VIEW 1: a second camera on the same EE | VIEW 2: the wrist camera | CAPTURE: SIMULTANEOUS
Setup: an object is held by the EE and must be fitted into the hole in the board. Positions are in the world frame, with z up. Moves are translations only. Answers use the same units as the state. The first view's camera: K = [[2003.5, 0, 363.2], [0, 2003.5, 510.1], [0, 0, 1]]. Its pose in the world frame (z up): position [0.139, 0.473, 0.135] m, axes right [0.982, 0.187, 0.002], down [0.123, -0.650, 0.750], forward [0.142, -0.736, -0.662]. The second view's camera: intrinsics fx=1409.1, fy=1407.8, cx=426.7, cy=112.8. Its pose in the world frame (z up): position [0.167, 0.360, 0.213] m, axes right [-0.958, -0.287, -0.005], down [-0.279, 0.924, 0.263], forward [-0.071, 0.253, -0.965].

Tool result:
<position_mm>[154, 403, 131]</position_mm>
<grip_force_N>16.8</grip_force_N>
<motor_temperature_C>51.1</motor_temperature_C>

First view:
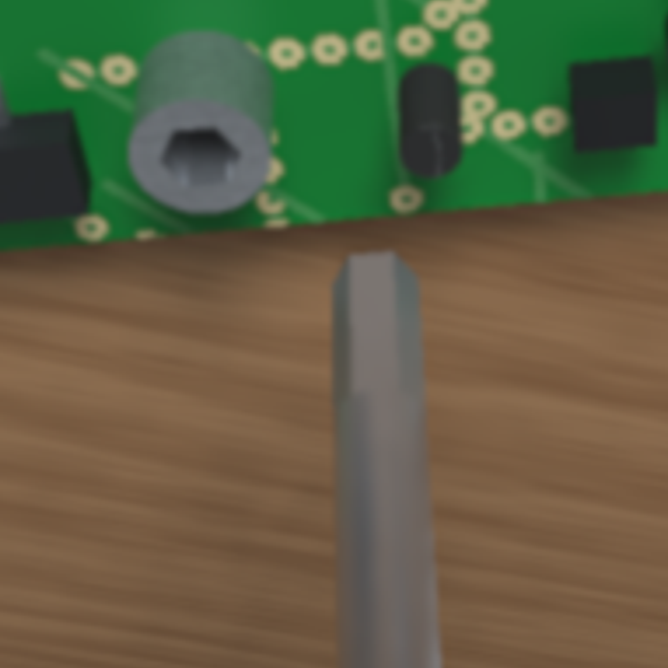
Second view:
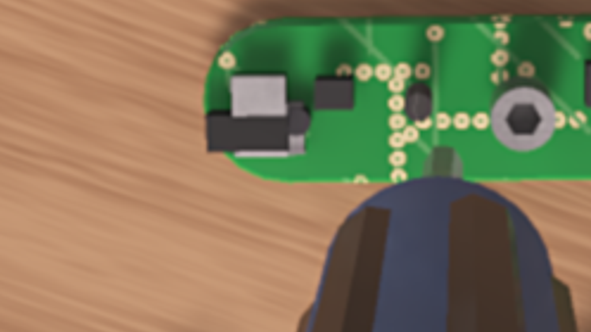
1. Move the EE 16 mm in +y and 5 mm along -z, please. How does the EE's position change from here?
[0, 16, -5]

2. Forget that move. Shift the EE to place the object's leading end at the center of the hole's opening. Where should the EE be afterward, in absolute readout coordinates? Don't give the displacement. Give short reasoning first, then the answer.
Now at [154, 403, 131]
Move by [-9, -4, -13]
x: 154 - 9 = 145
y: 403 - 4 = 399
z: 131 - 13 = 118
Answer: [145, 399, 118]

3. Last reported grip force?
16.8 N
